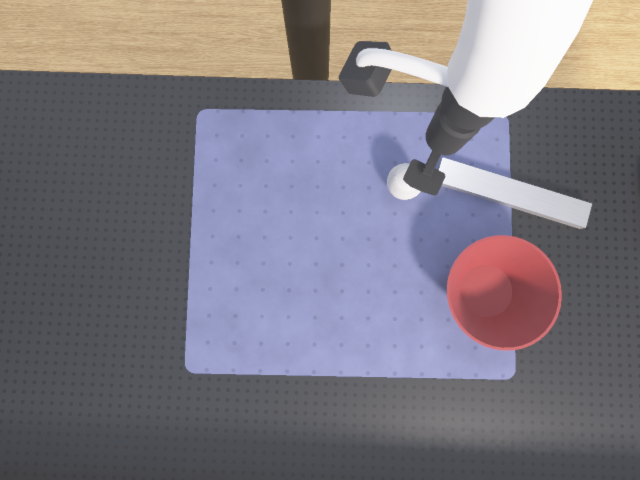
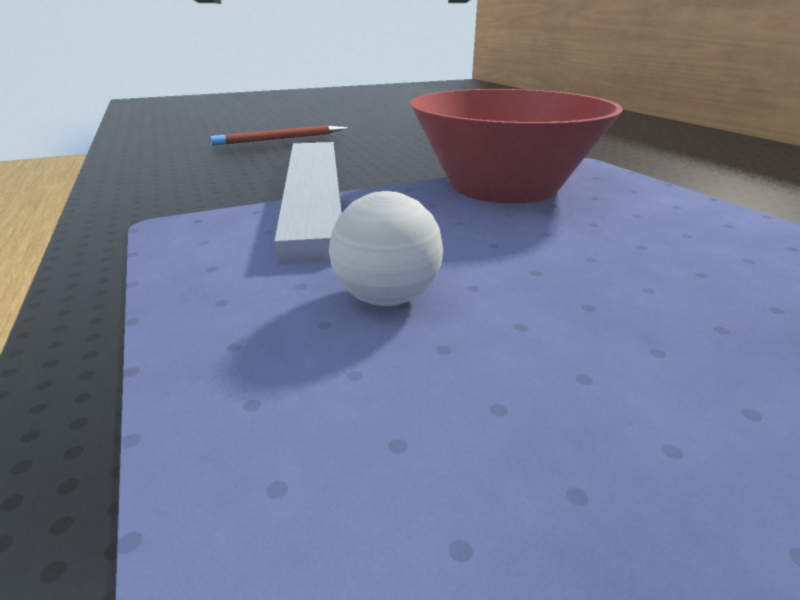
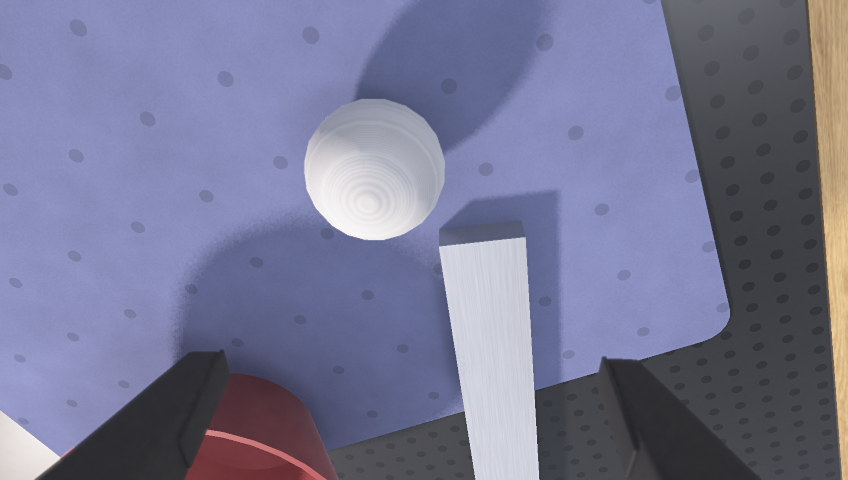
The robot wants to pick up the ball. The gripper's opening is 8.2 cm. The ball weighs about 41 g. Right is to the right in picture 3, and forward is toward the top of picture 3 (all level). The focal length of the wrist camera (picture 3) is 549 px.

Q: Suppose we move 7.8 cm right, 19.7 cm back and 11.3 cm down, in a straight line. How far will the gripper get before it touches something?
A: About 22.5 cm
